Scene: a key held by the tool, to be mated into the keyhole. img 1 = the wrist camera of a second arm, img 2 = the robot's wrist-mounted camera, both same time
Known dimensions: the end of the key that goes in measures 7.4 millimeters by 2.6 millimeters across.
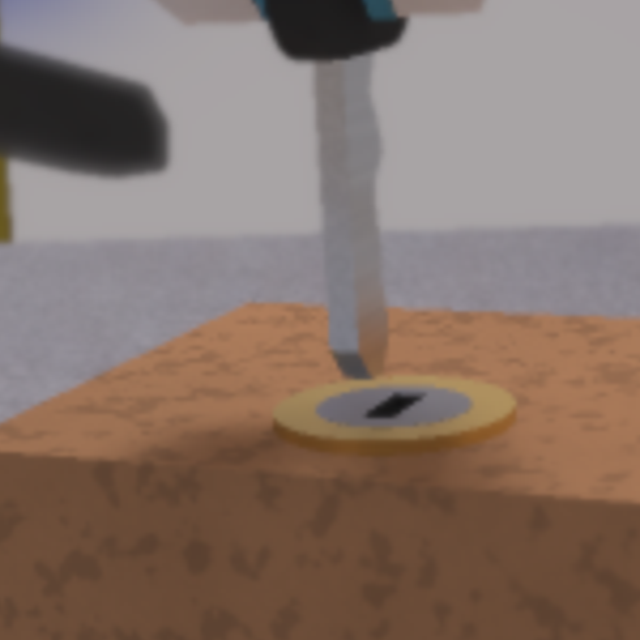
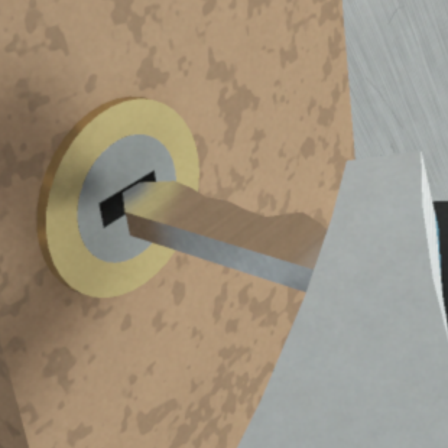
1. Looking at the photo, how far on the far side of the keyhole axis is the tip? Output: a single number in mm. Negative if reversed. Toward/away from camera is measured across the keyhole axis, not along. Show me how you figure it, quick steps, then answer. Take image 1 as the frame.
Image 1: tip at (363, 375), keyhole at (394, 406)
Image 2: tip at (133, 199), keyhole at (129, 198)
Let g be the gap along the axis, d the offset away from image 1's camera, and s the offset to the right in image 1
s ≈ -2.4 mm
In image 1 it looks 2.7 mm out along the axis: 0.97 g + 0.26 d = 2.7
In image 2 it looks 0.0 mm across the axis (down is positive): -0.89 d + 0.46 s = 0.0
Solving: g = 3.1 mm, d = -1.2 mm
Answer: -1.2

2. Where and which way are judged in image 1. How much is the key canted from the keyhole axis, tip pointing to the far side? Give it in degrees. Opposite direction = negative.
0

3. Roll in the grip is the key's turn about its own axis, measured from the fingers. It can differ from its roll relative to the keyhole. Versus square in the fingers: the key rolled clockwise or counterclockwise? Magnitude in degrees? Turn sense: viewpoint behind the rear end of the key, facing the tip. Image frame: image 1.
13° clockwise

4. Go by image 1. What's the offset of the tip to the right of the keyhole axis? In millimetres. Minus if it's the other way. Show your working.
Tip at (363, 375), keyhole at (394, 406)
Gap along the axis ≈ 3.1 mm
Pushed straight in, it lands at (365, 411)
Its miss has a component of 28.7 px left
Scale that way ≈ 11.75 px/mm
Offset = 28.7 / 11.75 = 2.4 mm
Answer: -2.4
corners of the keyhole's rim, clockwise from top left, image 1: (360, 417), (395, 393), (426, 395), (392, 419)
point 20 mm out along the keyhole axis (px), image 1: (383, 170)
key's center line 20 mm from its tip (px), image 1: (350, 135)
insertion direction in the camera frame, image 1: [0.05, 0.94, 0.33]
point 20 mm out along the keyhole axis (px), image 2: (283, 245)
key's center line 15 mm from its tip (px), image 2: (251, 234)
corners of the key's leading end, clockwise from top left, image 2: (122, 192), (139, 182), (143, 205), (127, 215)
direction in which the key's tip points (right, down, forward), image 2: [-0.85, -0.16, 0.50]
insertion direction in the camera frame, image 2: [-0.85, -0.16, 0.49]
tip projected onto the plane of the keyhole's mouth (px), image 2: (111, 192)
